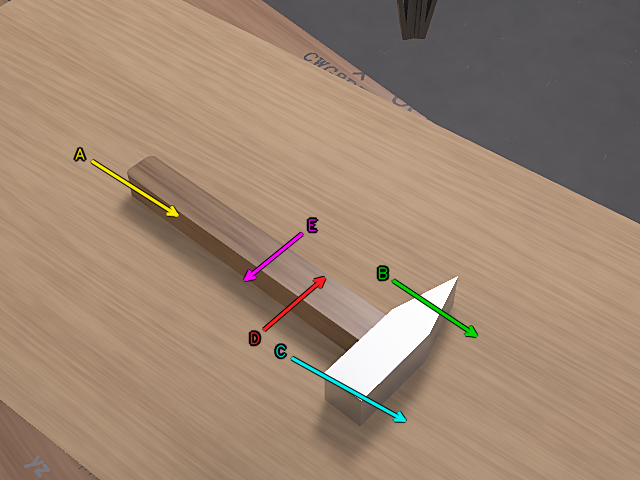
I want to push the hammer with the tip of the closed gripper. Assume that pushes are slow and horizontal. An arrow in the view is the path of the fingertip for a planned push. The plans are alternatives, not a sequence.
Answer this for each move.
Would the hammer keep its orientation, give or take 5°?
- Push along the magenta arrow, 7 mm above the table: No.
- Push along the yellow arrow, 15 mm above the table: Yes.
